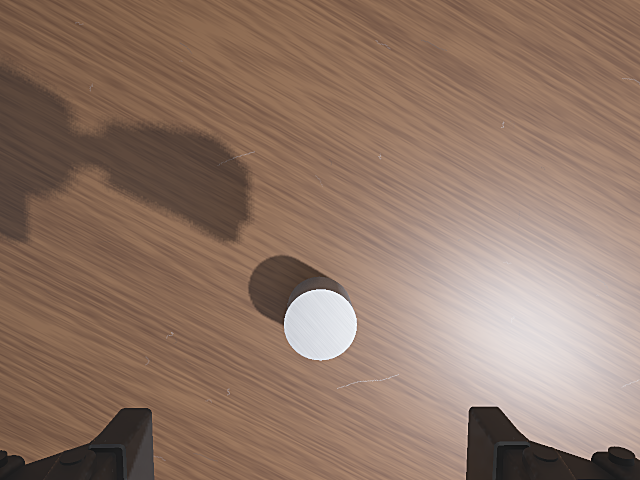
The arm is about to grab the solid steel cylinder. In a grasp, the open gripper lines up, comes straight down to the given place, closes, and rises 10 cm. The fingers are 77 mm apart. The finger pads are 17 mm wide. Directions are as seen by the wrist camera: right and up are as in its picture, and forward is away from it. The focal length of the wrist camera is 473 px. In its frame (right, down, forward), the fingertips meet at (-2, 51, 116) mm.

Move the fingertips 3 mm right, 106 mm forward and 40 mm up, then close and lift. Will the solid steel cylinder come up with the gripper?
No.

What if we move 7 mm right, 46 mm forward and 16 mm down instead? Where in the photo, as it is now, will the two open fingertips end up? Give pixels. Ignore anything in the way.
(221, 434) and (445, 432)
